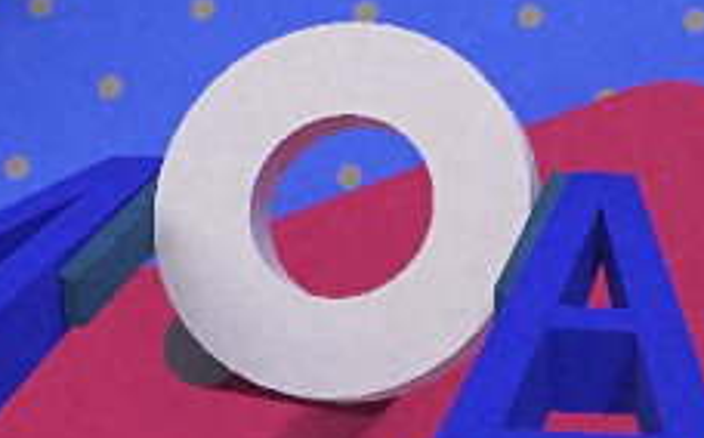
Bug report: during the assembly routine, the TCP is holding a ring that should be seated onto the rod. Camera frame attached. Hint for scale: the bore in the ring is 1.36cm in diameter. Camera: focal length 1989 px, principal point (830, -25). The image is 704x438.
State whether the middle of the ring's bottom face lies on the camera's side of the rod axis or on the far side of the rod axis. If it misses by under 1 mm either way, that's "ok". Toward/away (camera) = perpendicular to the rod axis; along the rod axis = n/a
Camera's side

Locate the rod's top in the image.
(204, 344)

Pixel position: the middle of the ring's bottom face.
(359, 216)

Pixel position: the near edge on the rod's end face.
(242, 358)

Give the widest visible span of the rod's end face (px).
87 px

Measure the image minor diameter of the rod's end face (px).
79 px

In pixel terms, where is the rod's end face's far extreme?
(167, 330)

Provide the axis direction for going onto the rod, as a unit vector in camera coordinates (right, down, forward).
[0.04, 0.26, 0.96]

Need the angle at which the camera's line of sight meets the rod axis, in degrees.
20 degrees

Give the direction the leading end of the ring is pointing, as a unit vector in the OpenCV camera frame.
[0.02, 0.27, 0.96]

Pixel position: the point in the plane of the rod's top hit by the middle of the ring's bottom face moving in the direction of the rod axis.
(407, 242)

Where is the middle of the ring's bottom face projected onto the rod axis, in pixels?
(136, 328)
